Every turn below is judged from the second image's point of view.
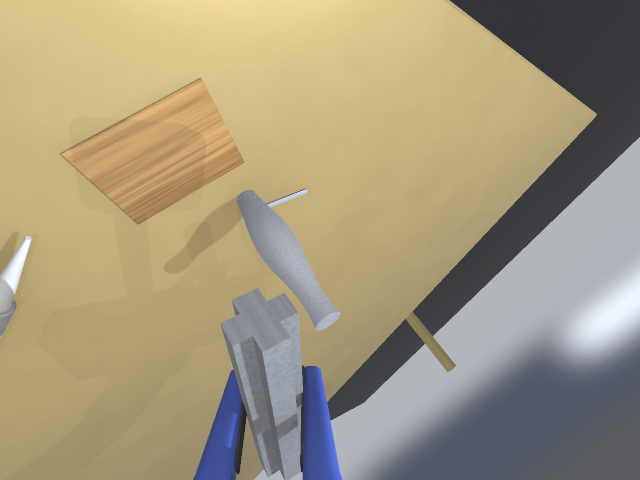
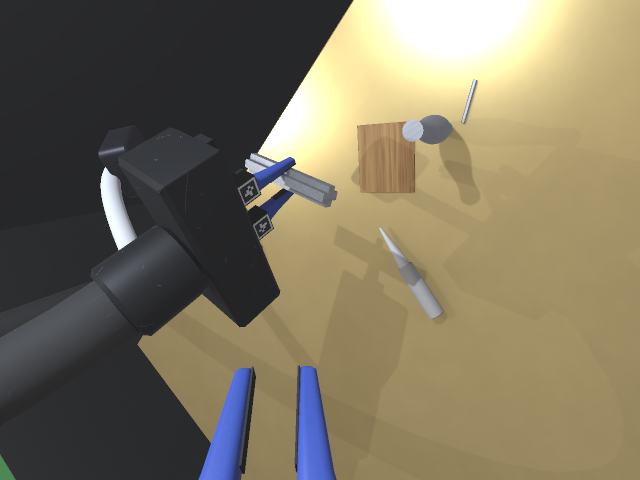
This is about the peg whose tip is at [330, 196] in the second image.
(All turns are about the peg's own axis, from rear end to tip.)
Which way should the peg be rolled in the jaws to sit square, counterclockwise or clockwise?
Counterclockwise
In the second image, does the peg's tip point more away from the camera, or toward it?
Toward
